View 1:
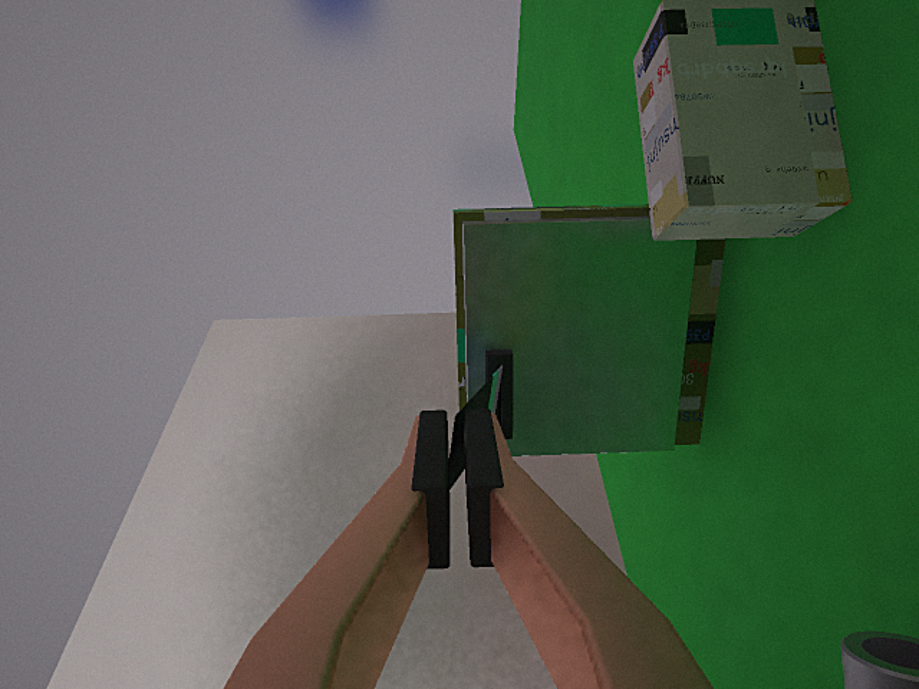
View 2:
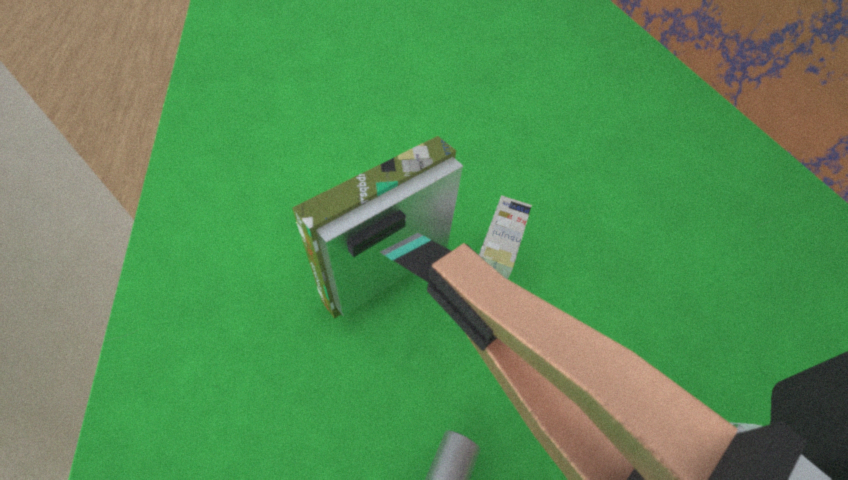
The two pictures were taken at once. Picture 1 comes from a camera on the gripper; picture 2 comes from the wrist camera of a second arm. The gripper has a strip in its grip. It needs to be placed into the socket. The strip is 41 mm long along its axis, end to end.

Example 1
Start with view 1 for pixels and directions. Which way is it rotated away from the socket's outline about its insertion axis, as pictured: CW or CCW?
CW
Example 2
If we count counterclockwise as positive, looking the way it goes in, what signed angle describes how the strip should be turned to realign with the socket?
9°
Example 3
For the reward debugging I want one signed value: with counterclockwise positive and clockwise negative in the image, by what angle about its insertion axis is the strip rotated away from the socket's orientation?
-9°
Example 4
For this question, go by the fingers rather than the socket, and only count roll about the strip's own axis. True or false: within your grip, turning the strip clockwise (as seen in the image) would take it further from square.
True
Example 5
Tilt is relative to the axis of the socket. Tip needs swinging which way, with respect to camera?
Toward the camera.
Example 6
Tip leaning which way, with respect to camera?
Away from the camera.
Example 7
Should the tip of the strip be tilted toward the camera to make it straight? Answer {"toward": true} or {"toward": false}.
{"toward": true}
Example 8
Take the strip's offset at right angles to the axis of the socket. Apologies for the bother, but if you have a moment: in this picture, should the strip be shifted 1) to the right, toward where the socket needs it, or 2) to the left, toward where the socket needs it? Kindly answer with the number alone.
1
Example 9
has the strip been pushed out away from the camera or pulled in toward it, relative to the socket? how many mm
pulled in toward the camera, 4.5 mm
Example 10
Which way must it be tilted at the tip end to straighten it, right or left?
left
